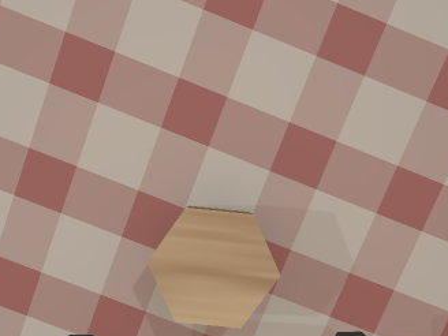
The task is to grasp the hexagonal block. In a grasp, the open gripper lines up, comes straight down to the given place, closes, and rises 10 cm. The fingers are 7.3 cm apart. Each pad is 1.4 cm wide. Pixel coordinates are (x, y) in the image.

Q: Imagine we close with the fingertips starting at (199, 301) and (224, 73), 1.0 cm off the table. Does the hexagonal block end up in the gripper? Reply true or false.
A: false
